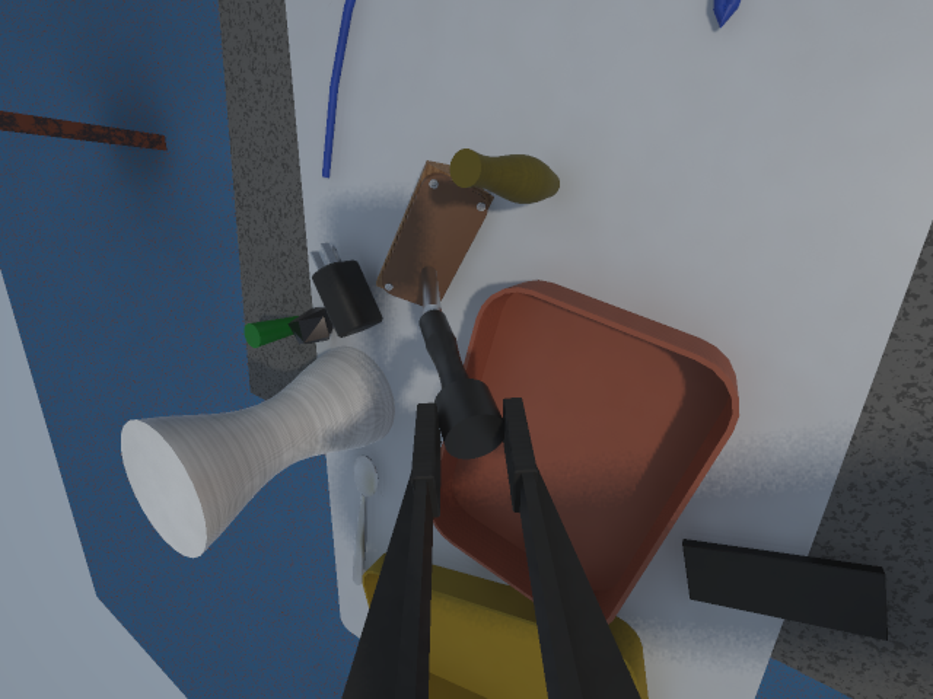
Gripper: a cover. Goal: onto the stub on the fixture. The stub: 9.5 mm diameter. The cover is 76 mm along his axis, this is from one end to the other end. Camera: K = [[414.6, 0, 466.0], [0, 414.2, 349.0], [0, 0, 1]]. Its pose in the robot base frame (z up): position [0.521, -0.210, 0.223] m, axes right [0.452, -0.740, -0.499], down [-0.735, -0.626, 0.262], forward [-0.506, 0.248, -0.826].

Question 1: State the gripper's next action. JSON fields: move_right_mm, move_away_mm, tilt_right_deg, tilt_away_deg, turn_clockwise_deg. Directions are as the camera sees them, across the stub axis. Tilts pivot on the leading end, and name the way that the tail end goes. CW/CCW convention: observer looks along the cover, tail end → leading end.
{"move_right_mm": 0.4, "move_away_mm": 2.9, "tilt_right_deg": -8, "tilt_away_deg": 0, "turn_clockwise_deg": 0}
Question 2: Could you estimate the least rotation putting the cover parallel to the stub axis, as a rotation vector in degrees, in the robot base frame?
[-7, -3, -3]
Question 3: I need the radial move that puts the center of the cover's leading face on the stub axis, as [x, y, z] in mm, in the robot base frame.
[-2.4, -1.3, -1.1]
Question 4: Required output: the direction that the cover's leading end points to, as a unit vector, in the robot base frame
[-0.08, 0.75, -0.66]
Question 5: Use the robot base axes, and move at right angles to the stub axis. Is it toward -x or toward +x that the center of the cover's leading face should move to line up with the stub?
-x
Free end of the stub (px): [432, 313]
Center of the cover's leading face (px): [432, 321]
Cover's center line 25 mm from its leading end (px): [444, 351]
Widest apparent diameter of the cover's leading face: 28 px
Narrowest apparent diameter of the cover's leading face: 23 px
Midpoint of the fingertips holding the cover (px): [470, 420]
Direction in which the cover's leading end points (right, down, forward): [-0.26, -0.59, 0.77]
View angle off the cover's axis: 35°
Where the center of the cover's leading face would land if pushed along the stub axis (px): [431, 308]
